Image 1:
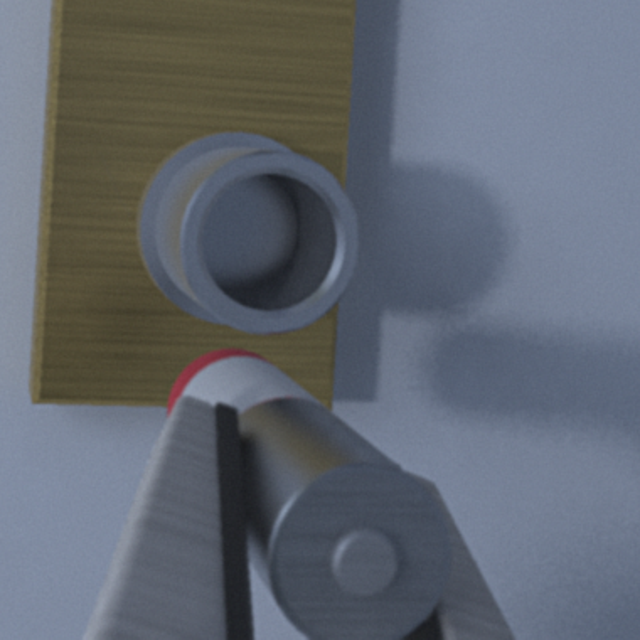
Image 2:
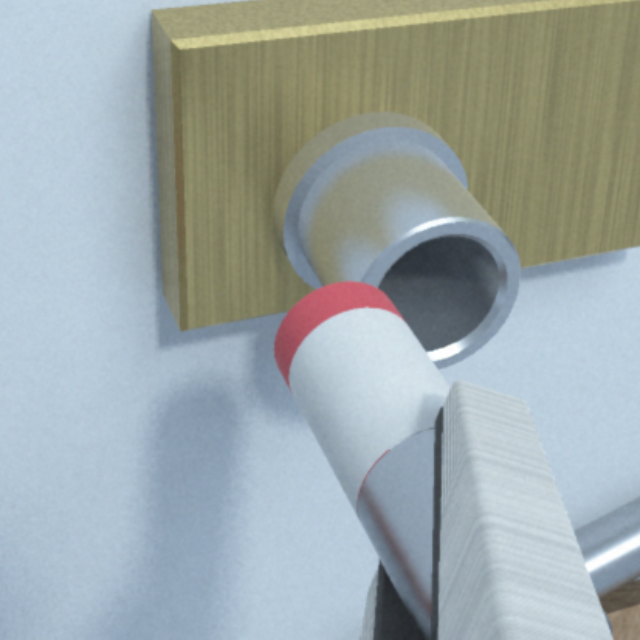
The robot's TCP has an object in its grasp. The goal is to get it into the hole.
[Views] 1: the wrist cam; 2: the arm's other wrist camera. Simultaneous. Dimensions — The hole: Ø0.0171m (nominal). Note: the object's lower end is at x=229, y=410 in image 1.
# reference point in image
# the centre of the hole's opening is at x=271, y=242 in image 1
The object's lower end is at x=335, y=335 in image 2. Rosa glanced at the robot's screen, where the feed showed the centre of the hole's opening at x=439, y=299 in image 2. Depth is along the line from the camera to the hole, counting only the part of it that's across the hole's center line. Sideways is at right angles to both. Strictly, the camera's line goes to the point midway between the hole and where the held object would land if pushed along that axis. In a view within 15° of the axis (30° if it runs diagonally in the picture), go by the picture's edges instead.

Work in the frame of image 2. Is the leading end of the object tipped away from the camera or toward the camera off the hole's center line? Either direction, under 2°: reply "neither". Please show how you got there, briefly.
Leading end at x=335, y=335
20 mm back along its center line: x=402, y=446
If it were straight, that would be at x=403, y=446
The difference has a component of 0.5 px toward the camera
At about 7.15 px/mm, that's 0.5 / 7.15 = 0.1 mm
Its rear end leans asin(0.1 / 20) = 0° that way
Answer: neither

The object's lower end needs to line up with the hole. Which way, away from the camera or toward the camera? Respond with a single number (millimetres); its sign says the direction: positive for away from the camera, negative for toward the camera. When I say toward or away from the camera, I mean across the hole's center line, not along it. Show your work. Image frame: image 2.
Image 2: leading end at x=335, y=335, hole at x=439, y=299
Image 1: leading end at x=229, y=410, hole at x=271, y=242
Let g be the gap along the axis, d the offset away from image 2's camera, and s the offset to the right in image 2
s ≈ -12.4 mm
In image 2 it looks -3.7 mm out along the axis: 0.66 g + 0.75 d + 0.04 s = -3.7
In image 1 it looks 19.4 mm across the axis (down is positive): -0.75 d - 0.67 s = 19.4
Solving: g = 12.0 mm, d = -14.8 mm
Answer: 14.8

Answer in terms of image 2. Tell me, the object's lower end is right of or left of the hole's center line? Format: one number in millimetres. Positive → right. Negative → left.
-12.4

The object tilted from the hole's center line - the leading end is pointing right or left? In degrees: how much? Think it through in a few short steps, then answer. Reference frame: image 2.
Leading end at x=335, y=335
20 mm back along its center line: x=402, y=446
If it were straight, that would be at x=403, y=446
The difference has a component of 0.0 px right
At about 10.18 px/mm, that's 0.0 / 10.18 = 0.0 mm
Its rear end leans asin(0.0 / 20) = 0° that way
Answer: 0°
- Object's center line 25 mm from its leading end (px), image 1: x=282, y=469
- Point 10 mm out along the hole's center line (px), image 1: x=292, y=250
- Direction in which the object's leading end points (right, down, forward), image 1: [-0.16, -0.01, 0.99]
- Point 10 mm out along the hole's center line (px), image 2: x=473, y=344
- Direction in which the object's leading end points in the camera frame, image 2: [-0.40, -0.47, 0.78]
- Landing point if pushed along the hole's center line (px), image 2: x=300, y=278
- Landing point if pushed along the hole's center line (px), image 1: x=209, y=388
